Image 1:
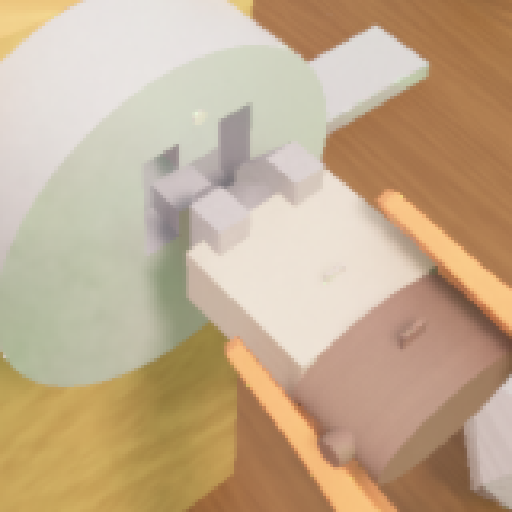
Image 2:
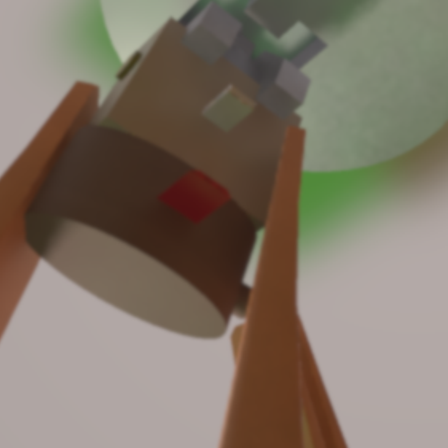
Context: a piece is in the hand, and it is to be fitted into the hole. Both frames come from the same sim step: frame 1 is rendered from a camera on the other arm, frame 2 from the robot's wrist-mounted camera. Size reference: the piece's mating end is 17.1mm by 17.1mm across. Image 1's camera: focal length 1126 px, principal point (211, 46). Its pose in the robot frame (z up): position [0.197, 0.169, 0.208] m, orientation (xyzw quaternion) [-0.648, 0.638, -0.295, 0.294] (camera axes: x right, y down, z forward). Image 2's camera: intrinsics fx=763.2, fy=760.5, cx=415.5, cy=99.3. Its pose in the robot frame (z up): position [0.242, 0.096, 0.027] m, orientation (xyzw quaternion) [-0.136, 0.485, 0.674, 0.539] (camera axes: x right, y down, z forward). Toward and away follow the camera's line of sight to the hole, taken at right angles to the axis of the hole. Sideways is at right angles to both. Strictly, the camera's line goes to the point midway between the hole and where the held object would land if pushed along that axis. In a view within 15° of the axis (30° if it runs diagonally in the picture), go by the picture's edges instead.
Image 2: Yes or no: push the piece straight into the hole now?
Yes. It's lined up and straight, so guide it straight in.
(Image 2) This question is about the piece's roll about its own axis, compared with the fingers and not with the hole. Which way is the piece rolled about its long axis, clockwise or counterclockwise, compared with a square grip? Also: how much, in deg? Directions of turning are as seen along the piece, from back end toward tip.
Clockwise, 29 deg
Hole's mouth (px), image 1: (198, 179)
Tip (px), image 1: (223, 200)
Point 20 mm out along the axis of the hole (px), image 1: (300, 274)
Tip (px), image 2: (234, 58)
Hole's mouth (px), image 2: (244, 40)
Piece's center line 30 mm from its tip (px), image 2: (160, 210)
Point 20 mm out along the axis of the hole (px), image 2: (203, 128)
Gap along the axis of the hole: 4.8 mm
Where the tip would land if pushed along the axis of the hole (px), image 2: (243, 39)
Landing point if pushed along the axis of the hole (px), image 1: (199, 178)
